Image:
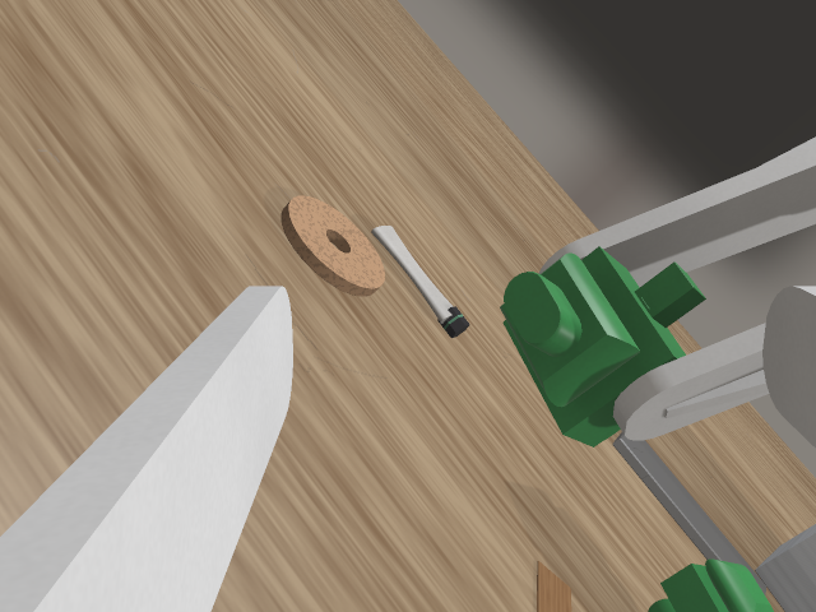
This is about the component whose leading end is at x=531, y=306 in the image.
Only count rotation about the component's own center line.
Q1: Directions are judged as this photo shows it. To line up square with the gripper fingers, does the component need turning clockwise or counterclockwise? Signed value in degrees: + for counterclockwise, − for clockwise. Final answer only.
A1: 0
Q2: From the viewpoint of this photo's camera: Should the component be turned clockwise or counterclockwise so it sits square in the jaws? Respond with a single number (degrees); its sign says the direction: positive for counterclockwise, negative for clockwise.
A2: 0
